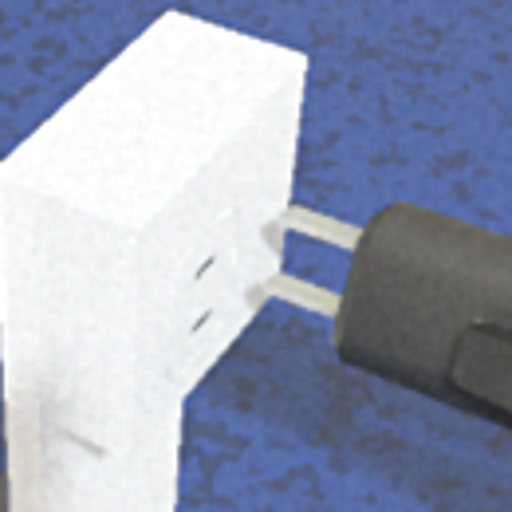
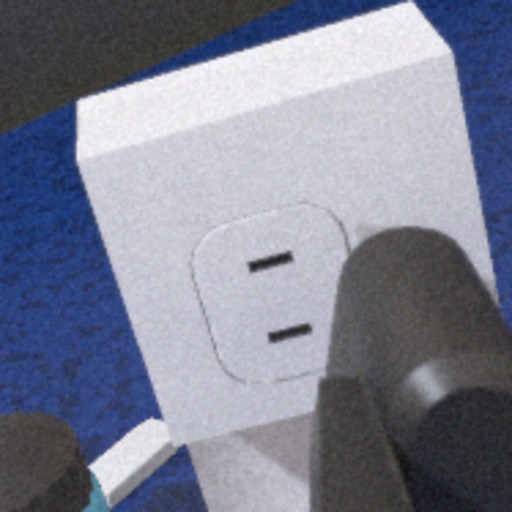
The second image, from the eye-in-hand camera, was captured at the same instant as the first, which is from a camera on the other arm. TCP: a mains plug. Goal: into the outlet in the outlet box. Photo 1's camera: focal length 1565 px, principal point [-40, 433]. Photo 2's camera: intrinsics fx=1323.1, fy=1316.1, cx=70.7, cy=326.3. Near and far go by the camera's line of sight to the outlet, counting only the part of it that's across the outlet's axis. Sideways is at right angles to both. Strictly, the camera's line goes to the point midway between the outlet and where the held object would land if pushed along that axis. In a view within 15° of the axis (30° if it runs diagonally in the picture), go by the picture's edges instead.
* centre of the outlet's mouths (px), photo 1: [202, 295]
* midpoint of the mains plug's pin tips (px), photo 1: [274, 246]
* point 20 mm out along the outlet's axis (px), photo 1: [307, 338]
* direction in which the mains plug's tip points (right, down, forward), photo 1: [-0.81, -0.39, 0.45]
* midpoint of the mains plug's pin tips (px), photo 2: [371, 269]
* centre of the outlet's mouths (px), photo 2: [280, 298]
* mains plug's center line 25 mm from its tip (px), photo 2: [407, 352]
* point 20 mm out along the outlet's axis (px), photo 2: [298, 364]
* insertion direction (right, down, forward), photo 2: [0.01, -0.48, 0.88]
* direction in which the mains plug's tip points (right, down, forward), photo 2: [0.02, -0.46, 0.89]
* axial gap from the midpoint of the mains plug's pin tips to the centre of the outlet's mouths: 6 mm
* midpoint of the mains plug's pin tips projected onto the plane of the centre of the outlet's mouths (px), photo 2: [363, 251]
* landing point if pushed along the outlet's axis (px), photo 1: [242, 234]
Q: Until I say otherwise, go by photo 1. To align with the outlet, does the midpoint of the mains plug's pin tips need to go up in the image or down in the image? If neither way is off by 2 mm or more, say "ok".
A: down
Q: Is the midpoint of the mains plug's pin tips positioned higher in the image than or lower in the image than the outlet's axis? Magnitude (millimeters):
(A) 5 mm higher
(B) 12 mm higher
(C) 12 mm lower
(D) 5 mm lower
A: B
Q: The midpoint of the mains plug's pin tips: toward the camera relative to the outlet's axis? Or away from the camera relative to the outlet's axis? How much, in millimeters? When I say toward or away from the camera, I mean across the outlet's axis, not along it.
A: away, 7 mm
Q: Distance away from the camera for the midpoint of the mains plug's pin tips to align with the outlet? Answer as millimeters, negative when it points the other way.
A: -7
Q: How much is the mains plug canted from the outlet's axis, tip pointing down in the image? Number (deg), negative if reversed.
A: 1
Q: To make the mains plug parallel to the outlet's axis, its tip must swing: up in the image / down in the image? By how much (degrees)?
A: up, 1°
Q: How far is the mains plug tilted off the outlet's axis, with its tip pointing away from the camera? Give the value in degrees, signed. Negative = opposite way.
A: 1
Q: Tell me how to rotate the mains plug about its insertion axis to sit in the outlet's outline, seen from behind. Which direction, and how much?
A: Counterclockwise, 19 degrees
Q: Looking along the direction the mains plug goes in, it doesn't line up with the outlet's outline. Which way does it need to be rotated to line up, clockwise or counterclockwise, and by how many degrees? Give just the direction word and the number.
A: counterclockwise 19
